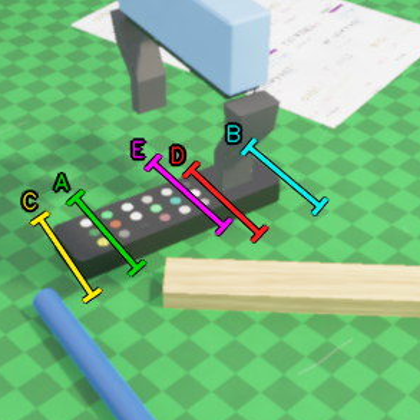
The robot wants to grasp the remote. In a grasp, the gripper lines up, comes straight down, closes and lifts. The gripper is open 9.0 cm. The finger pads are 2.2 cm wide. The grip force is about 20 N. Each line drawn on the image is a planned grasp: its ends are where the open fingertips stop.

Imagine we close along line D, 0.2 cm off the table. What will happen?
It's held firmly, and lifts cleanly.
